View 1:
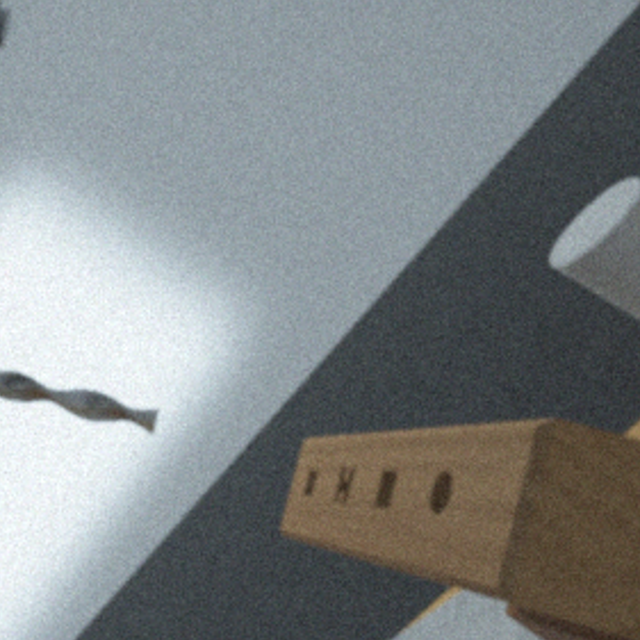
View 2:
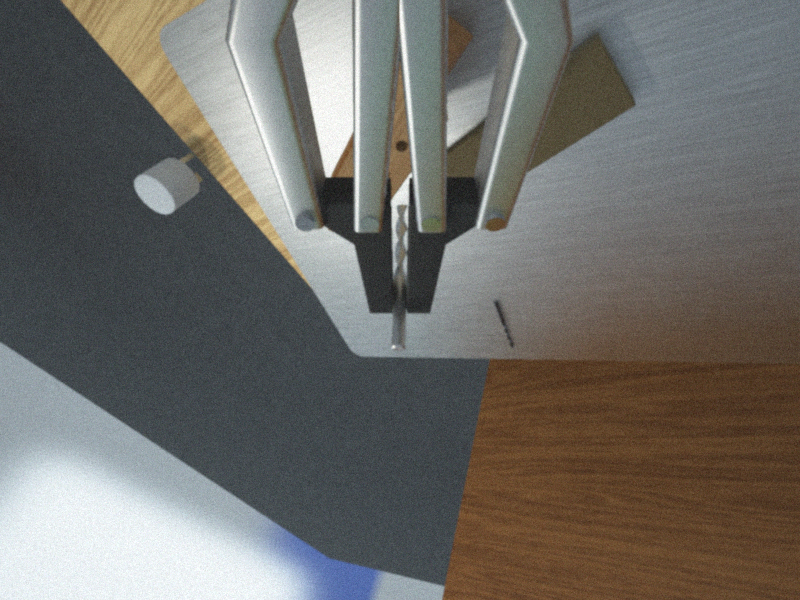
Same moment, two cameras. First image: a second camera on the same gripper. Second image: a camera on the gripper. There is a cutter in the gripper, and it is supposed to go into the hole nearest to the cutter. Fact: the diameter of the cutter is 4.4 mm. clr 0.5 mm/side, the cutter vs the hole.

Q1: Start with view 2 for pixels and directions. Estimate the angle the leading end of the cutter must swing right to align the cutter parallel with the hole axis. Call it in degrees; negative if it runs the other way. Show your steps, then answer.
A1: Leading end at (402, 206)
50 mm back along its center line: (399, 324)
If it were straight, that would be at (402, 318)
The difference has a component of 3.5 px left
At about 3.2 px/mm, that's 3.5 / 3.2 = 1.1 mm
Its back end leans asin(1.1 / 50) = 1° that way, so its leading end points right
Answer: -1

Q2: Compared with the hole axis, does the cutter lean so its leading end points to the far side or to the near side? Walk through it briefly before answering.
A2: If it were straight, the cutter would be seen about 42° from end-on
It's seen about 47° from end-on
Its back end leans 47 - 42 = 5° to the far side, so its leading end points to the near side
Answer: near side

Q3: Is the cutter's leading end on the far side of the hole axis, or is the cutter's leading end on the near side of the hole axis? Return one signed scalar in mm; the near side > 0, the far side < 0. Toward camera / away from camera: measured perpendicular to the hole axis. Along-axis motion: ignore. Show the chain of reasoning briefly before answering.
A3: View 2: leading end at (402, 206), hole at (402, 146)
View 1: leading end at (156, 421), hole at (440, 493)
Let g be the gap along the axis, d the offset away from view 2's camera, and s the offset to the right in view 2
s ≈ -0.1 mm
In view 2 it looks 21.1 mm out along the axis: 0.56 g + 0.83 d = 21.1
In view 1 it looks 32.8 mm out along the axis: 0.93 g + 0.31 d - 0.22 s = 32.8
Solving: g = 34.5 mm, d = 2.1 mm
Answer: -2.1
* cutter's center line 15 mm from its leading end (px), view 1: (45, 394)
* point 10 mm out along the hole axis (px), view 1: (356, 470)
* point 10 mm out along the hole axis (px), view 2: (402, 161)
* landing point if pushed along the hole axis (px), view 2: (401, 150)
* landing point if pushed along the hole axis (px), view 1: (432, 498)

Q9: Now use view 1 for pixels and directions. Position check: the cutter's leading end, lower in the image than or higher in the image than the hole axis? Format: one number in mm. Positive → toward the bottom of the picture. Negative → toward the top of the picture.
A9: 0.9

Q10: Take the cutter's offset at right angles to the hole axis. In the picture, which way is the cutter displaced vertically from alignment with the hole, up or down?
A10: Down

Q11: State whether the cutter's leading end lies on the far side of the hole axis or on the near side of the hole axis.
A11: far side
